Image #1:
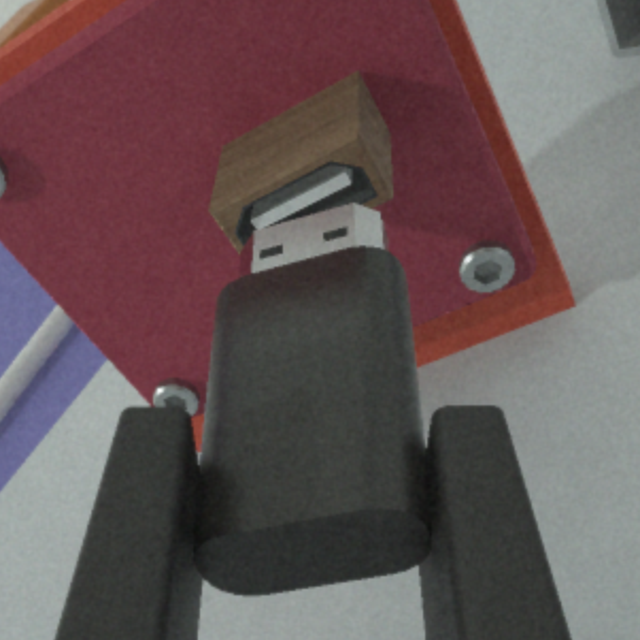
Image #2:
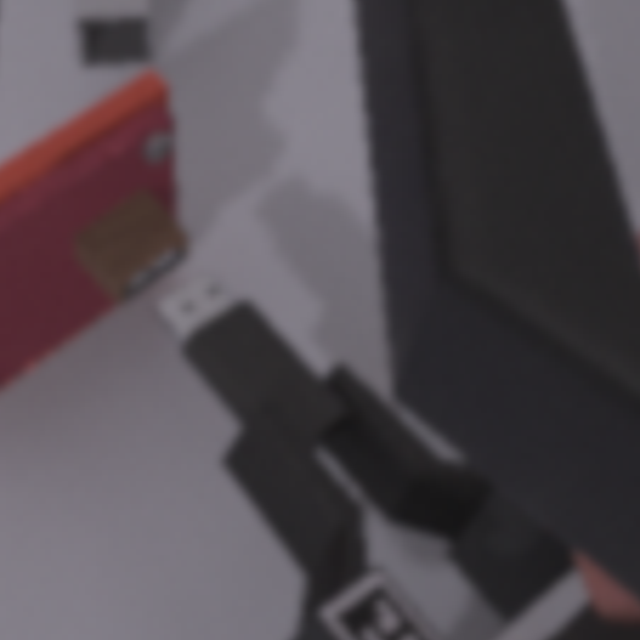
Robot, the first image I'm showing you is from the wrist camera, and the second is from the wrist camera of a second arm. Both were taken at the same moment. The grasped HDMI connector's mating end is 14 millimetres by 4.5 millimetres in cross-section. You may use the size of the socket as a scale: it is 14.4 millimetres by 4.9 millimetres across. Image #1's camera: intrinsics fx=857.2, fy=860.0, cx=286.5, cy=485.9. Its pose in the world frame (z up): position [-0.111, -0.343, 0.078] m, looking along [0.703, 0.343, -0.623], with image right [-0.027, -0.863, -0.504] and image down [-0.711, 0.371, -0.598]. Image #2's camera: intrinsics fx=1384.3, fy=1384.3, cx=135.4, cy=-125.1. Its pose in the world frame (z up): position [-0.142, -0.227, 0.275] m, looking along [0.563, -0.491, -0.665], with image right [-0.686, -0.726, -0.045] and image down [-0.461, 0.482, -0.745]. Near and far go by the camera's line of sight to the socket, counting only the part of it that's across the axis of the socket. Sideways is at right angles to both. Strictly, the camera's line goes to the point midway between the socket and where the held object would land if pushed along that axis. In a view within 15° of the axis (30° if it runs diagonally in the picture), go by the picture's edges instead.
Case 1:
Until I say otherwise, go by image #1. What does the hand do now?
Swing the grasped HDMI connector's tail end 2 deg left and 4 deg to the near side, pivoting on its leading end. Roll it 12 deg counterclockwise, as seen from its tail end. Shift the grasped HDMI connector 1 mm left and 1 mm to the far side. Then push it straight in.
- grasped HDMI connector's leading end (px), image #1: (310, 234)
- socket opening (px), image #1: (299, 206)
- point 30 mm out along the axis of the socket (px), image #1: (282, 407)
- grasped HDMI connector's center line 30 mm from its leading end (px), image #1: (310, 479)
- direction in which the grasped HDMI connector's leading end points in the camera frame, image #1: [0.02, -0.79, 0.62]
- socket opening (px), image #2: (155, 271)
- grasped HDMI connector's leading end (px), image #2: (183, 290)
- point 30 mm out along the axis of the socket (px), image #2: (259, 384)
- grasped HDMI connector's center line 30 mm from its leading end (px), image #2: (290, 412)
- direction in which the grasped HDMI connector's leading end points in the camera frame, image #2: [-0.62, -0.56, 0.55]
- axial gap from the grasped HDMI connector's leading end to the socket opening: 7 mm
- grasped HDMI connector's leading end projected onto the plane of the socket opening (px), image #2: (161, 266)
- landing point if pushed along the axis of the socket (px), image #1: (313, 198)

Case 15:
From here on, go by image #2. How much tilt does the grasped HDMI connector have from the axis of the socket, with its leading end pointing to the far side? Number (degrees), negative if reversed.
-4

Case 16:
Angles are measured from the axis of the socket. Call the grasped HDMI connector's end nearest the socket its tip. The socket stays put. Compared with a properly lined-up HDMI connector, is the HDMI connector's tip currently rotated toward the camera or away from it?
The tip is rotated 4° toward the camera.
